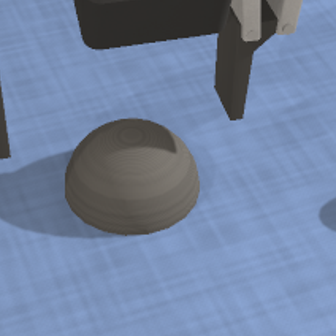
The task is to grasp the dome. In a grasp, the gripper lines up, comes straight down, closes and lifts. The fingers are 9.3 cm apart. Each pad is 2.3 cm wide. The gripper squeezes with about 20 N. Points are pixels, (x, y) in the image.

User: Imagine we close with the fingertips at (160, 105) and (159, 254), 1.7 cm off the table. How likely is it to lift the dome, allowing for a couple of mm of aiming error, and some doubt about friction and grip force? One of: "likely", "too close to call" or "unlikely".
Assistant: too close to call
